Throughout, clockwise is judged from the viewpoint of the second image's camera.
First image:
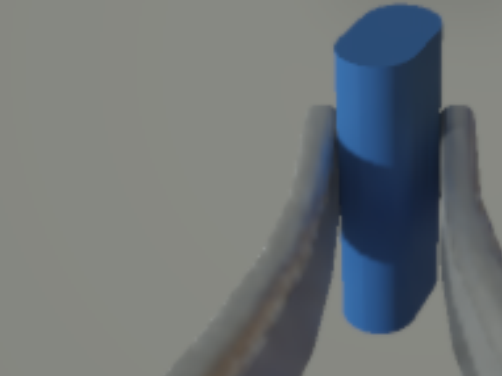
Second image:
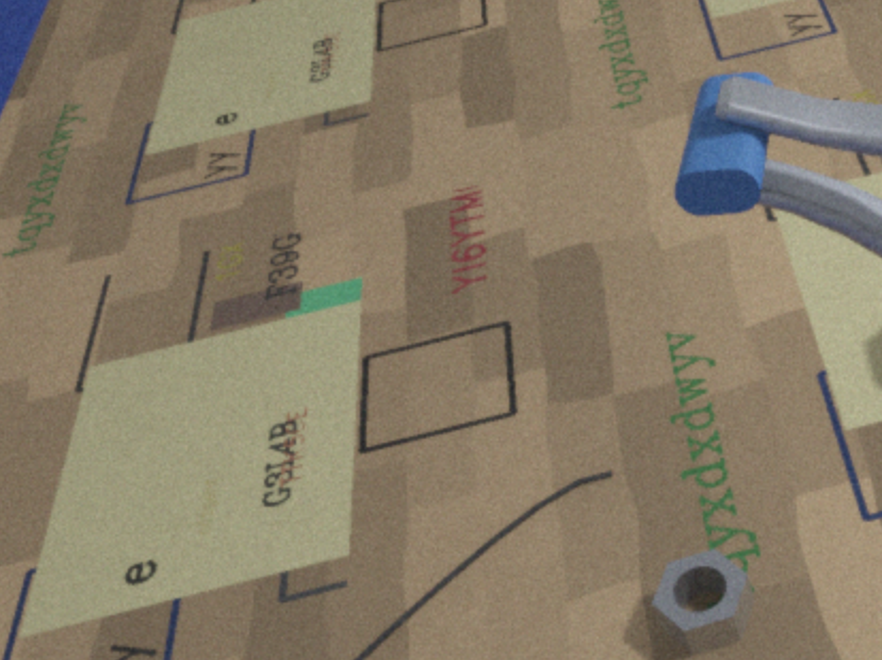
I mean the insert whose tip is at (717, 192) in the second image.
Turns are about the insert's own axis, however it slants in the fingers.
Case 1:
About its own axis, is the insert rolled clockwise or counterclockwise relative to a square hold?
counterclockwise

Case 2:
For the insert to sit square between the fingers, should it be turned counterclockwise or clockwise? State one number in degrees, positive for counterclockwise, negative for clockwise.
-23.0

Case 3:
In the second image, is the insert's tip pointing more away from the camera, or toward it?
toward
